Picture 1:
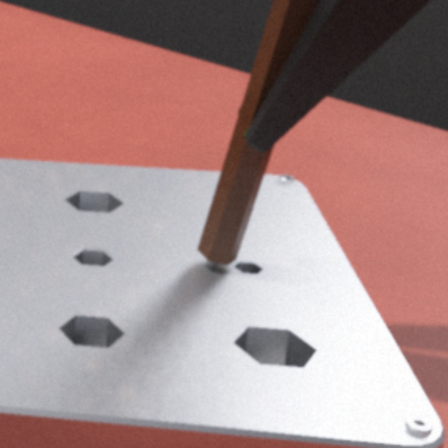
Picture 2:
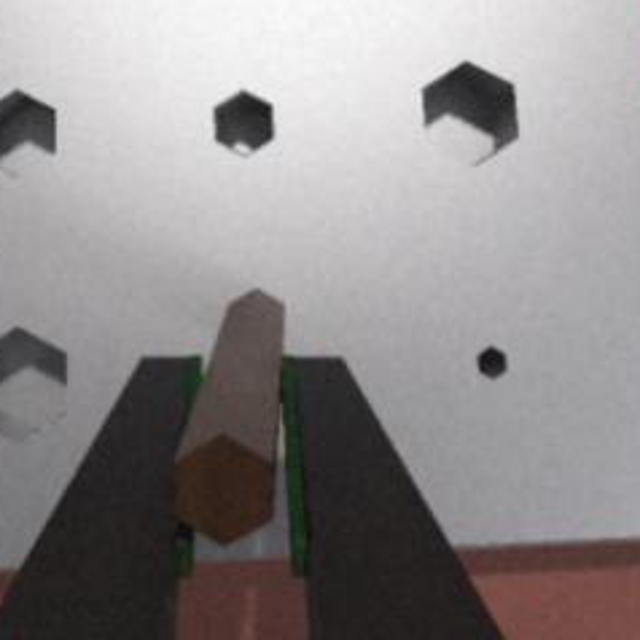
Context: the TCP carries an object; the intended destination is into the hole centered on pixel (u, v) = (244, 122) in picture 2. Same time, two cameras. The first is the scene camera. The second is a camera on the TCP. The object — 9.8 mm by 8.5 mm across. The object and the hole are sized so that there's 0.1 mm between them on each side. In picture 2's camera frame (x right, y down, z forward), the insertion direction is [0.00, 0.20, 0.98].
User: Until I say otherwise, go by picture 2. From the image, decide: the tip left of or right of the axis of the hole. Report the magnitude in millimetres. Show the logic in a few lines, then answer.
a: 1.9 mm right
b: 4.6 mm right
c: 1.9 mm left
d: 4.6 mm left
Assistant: Tip at (256, 320), hole at (244, 122)
Gap along the axis ≈ 2.5 mm
Pushed straight in, it lands at (256, 319)
Its miss has a component of 12.4 px right
Scale that way ≈ 6.51 px/mm
Offset = 12.4 / 6.51 = 1.9 mm
=> a
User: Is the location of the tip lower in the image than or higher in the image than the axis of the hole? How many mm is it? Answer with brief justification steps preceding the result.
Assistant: Tip at (256, 320), hole at (244, 122)
Gap along the axis ≈ 2.5 mm
Pushed straight in, it lands at (256, 319)
Its miss has a component of 196.6 px down in the image
Scale that way ≈ 6.59 px/mm
Offset = 196.6 / 6.59 = 29.8 mm
=> lower, 29.8 mm
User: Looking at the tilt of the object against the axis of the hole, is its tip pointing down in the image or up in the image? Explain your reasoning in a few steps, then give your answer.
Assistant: Tip at (256, 320)
50 mm back along its center line: (236, 426)
If it were straight, that would be at (263, 341)
The difference has a component of 86.0 px down in the image
At about 10.18 px/mm, that's 86.0 / 10.18 = 8.4 mm
Its back end leans asin(8.4 / 50) = 10° that way, so its tip points up in the image
=> up
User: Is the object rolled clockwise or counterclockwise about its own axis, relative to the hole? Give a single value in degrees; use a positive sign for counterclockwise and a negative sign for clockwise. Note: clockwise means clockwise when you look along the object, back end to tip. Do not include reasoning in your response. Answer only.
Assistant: -3
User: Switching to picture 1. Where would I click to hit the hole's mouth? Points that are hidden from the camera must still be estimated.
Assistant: (93, 256)
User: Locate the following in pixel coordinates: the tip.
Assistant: (216, 255)
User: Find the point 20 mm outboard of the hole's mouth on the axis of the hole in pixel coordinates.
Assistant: (97, 182)
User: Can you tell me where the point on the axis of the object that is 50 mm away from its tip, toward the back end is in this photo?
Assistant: (276, 65)
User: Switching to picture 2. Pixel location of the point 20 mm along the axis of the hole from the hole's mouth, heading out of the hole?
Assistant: (244, 103)
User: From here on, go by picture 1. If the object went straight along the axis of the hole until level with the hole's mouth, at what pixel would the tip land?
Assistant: (215, 264)
